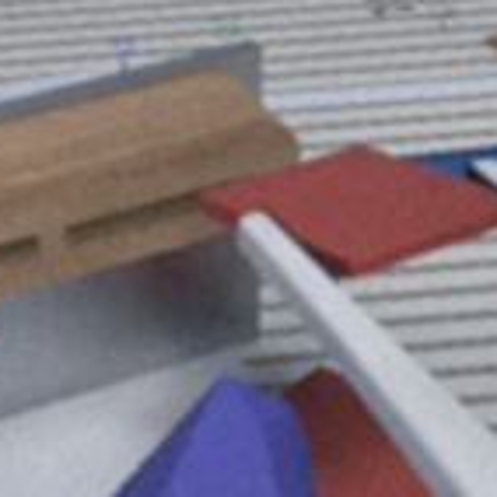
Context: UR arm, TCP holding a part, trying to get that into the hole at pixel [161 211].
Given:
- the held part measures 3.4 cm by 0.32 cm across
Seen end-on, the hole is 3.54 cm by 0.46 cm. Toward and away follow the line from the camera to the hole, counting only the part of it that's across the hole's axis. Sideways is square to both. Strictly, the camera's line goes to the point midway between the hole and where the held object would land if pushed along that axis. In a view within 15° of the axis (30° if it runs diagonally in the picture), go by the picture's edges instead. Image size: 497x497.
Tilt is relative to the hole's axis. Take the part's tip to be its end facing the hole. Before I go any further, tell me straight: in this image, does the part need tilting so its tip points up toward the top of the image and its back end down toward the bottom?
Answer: Yes
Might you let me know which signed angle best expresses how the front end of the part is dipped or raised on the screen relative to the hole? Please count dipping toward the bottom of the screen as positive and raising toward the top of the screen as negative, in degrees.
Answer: +13.0°
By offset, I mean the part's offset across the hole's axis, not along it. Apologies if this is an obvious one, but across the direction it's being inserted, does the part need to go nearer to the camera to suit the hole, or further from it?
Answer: nearer
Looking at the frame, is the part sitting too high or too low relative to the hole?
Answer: Too high
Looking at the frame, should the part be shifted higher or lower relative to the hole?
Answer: Lower
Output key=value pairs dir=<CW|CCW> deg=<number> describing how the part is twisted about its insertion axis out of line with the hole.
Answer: dir=CW deg=3.1
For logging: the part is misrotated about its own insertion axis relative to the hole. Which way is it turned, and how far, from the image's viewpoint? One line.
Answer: clockwise 3.1 degrees
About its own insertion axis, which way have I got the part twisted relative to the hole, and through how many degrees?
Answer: Clockwise, through 3.1 degrees.
